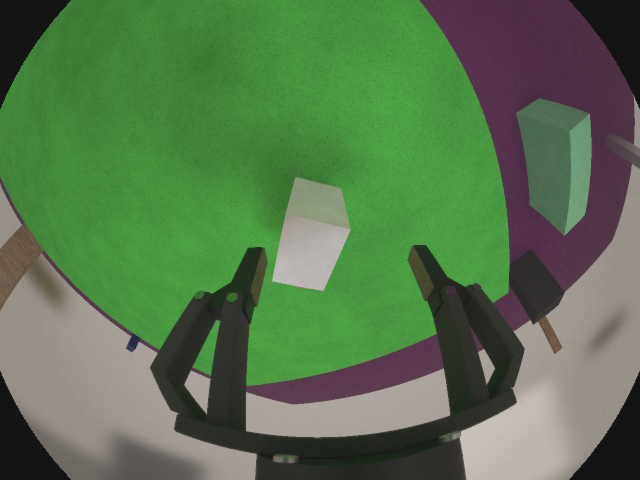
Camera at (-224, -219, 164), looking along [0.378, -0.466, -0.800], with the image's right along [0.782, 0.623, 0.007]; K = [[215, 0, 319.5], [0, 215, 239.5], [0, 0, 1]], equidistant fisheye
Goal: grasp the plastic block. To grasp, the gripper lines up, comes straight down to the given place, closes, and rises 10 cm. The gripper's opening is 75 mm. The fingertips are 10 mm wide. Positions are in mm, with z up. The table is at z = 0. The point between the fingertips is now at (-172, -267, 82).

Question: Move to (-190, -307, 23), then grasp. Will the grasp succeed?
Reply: No

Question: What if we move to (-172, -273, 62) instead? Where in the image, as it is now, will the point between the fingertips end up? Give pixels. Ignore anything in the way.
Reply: (331, 237)

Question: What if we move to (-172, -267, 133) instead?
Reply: (351, 348)

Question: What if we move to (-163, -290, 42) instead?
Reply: (324, 241)

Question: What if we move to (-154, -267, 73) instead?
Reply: (362, 258)

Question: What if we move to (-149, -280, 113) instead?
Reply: (362, 332)
